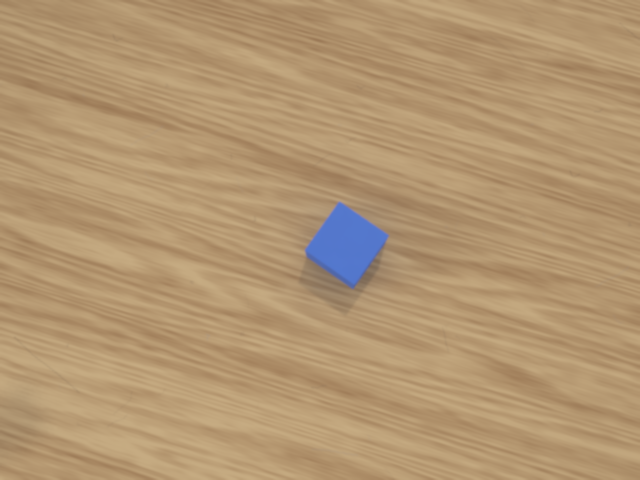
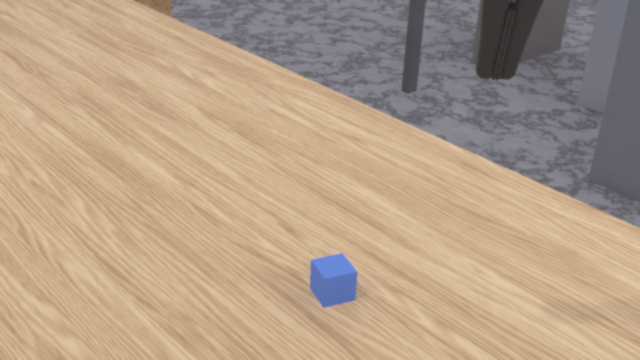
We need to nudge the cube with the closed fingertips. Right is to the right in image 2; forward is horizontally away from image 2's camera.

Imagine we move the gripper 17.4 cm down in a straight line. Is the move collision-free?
No
